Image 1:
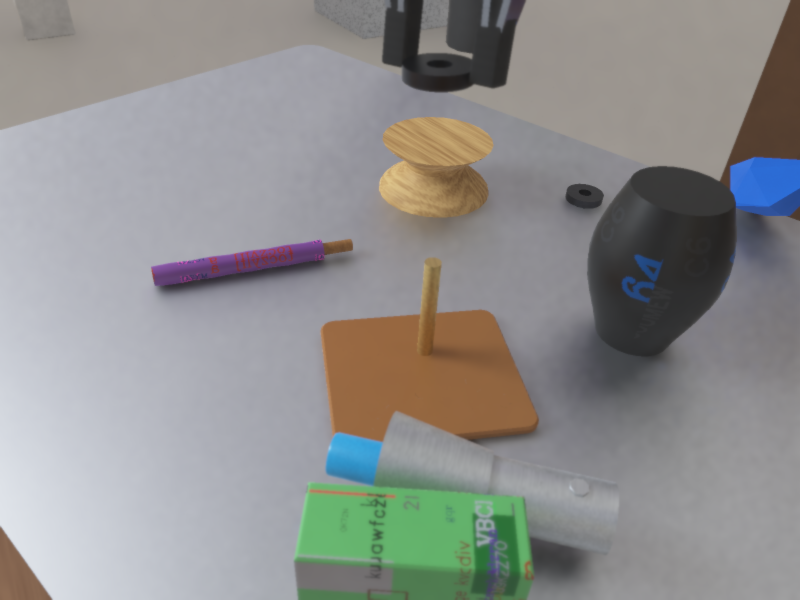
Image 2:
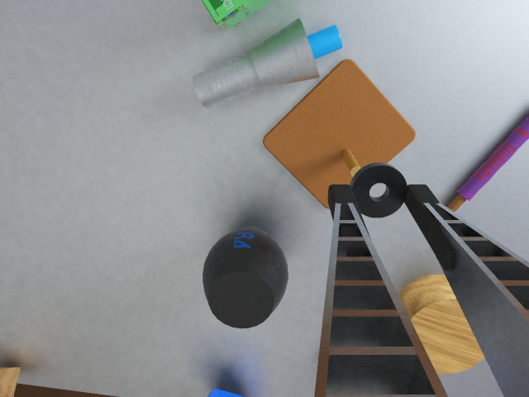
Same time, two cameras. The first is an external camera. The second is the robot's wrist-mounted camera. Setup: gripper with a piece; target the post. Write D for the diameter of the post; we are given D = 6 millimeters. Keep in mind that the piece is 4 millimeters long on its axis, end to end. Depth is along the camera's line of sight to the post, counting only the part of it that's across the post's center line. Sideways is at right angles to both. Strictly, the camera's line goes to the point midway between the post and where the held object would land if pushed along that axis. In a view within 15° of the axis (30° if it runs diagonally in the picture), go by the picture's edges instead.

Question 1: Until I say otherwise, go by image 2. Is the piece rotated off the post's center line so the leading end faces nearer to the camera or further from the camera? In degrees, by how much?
2.1° nearer
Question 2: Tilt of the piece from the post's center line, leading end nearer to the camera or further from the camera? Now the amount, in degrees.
2.1° nearer
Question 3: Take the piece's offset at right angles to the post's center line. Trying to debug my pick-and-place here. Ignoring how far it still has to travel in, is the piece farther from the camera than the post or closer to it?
Closer
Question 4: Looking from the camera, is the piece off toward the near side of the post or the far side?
Near side
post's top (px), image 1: (433, 262)
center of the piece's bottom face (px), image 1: (438, 80)
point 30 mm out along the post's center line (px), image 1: (440, 185)
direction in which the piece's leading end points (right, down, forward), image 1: [-0.01, 0.80, 0.60]
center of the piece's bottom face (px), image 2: (376, 188)
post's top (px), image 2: (356, 172)
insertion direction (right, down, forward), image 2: [0.05, -0.33, 0.94]
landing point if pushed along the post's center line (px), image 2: (349, 146)
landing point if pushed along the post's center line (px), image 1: (421, 285)
